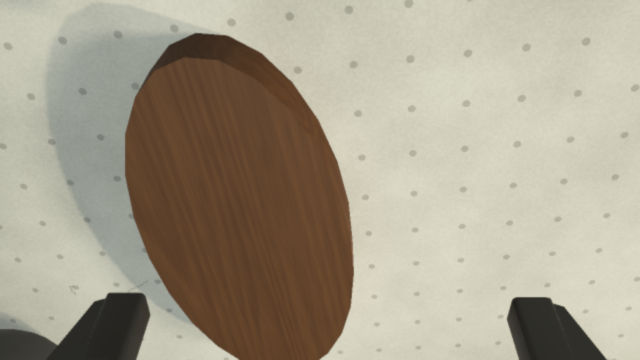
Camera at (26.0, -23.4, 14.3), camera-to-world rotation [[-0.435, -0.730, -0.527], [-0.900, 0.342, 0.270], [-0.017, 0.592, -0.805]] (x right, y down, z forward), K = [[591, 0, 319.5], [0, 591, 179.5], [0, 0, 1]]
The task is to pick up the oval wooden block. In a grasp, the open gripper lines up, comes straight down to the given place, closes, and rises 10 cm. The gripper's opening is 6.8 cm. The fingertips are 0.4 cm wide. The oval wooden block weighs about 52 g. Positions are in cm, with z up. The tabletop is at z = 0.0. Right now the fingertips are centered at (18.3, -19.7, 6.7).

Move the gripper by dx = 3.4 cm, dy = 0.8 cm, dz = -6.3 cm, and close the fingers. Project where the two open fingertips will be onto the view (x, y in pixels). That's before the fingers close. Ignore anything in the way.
(105, 34) and (379, 35)

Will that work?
No.

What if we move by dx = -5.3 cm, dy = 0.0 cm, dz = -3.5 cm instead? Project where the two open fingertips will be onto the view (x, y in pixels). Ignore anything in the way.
(288, 324) and (528, 327)

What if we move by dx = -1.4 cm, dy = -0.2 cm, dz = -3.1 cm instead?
(224, 240) and (503, 243)
